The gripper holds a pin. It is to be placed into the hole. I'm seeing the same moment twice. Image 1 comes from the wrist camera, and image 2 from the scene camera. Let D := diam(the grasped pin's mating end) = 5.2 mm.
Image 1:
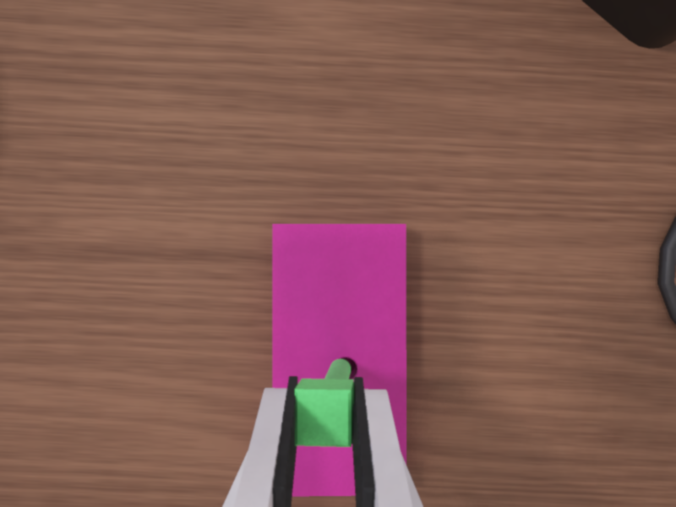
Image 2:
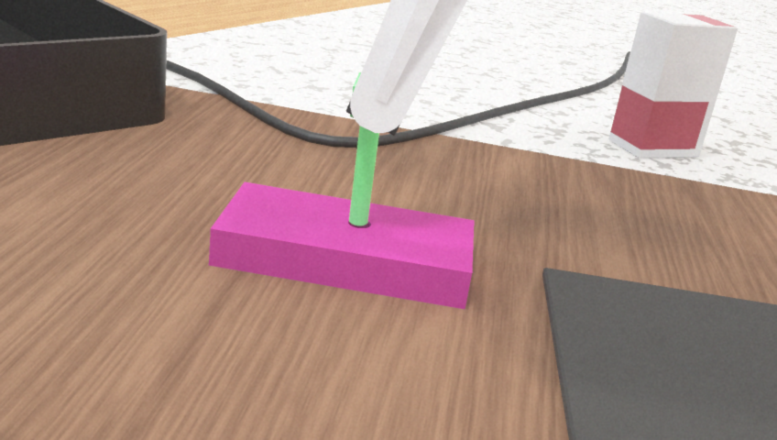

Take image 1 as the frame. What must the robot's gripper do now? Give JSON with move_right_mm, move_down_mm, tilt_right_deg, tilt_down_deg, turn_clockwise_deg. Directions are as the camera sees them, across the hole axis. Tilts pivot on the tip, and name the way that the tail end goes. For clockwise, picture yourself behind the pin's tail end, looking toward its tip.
{"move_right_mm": 1.4, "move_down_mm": 0.3, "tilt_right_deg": 6, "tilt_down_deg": 0, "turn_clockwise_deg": 0}
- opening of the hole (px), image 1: (345, 369)
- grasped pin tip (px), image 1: (340, 369)
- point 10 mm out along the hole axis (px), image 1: (347, 378)
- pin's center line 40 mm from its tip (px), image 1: (323, 417)
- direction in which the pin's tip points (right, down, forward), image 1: [0.08, 0.01, 1.00]
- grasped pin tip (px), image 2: (358, 221)
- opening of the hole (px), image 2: (359, 223)
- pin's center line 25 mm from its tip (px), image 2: (368, 138)
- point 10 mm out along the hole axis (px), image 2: (363, 189)
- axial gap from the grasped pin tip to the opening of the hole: 1 mm
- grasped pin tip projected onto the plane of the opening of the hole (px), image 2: (357, 225)
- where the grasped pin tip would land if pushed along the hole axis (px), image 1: (340, 368)
